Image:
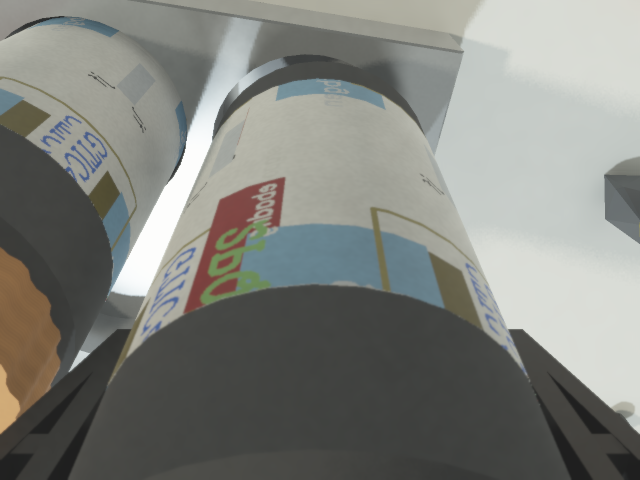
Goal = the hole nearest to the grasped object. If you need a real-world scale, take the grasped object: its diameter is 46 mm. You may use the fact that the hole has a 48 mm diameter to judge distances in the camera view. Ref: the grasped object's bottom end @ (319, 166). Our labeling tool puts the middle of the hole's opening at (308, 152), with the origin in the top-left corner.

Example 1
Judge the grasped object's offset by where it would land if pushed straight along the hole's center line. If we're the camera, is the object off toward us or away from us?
toward us

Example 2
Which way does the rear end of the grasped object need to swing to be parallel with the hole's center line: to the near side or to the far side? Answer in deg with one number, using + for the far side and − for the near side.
0
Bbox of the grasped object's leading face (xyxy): [223, 69, 416, 247]
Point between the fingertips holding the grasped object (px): (320, 347)
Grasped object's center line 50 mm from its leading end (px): (319, 315)
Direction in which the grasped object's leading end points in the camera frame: [0.00, -0.53, 0.85]
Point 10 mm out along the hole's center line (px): (307, 169)
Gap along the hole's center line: 19 mm
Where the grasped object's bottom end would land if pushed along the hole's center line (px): (319, 134)
